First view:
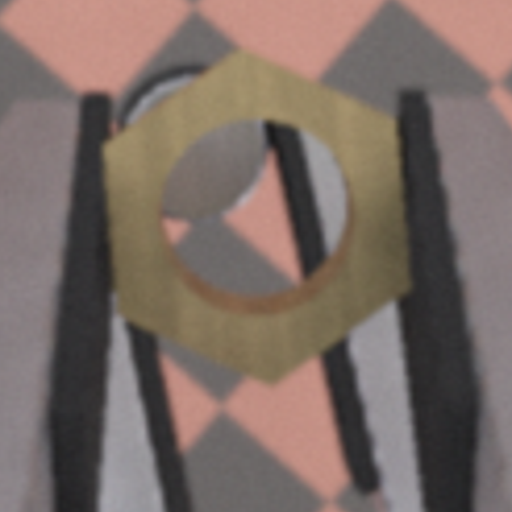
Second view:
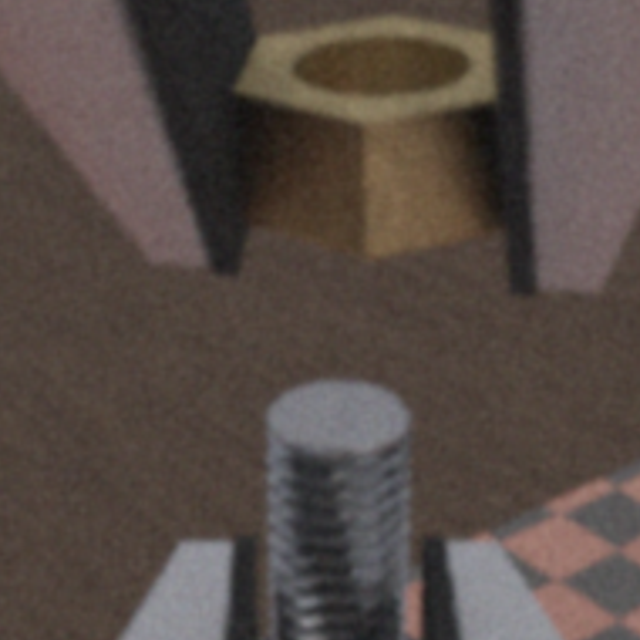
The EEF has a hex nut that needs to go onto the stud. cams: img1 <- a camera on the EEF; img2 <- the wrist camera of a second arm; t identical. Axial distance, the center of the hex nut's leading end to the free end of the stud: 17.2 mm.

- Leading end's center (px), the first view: (254, 203)
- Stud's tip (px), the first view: (194, 150)
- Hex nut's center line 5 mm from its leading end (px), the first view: (255, 211)
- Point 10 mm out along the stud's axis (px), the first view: (196, 155)
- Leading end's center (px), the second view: (383, 196)
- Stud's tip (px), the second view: (338, 413)
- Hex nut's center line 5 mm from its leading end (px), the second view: (382, 120)
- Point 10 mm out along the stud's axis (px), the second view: (338, 280)
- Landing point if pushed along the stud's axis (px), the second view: (380, 437)
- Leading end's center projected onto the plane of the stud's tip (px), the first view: (245, 188)
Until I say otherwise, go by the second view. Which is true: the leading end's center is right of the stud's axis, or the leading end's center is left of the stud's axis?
Right
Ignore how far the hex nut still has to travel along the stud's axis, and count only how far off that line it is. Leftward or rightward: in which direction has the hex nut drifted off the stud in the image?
Rightward
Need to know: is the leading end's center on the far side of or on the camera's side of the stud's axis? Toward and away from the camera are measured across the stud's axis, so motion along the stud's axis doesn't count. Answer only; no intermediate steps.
Camera's side
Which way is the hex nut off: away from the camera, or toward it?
toward
